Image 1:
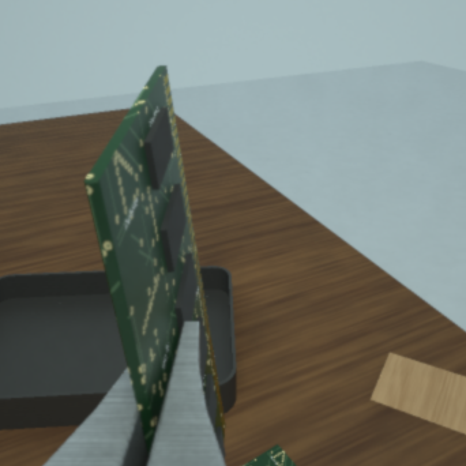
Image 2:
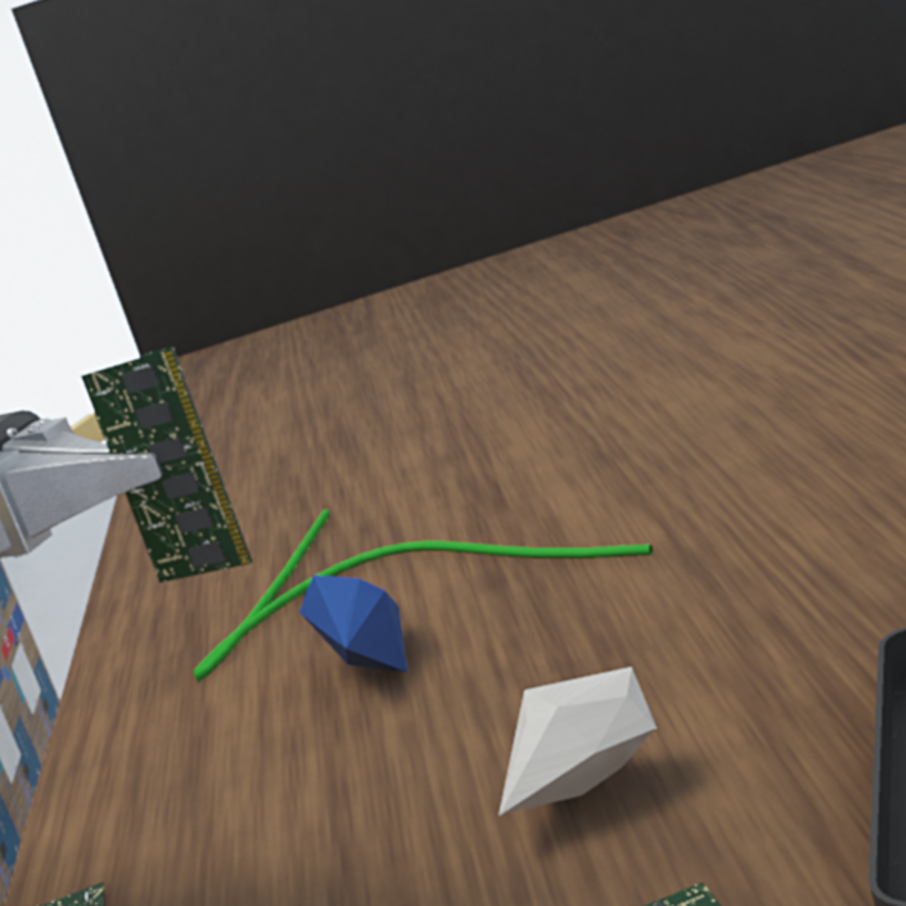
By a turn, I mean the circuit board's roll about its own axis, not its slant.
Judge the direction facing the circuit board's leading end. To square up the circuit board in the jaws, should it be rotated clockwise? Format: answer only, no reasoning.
No
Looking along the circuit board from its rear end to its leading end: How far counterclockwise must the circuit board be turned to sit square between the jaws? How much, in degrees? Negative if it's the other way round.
-6
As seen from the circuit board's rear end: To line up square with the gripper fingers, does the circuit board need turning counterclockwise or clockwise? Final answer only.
Clockwise
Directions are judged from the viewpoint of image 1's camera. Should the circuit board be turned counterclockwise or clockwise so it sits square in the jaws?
Clockwise
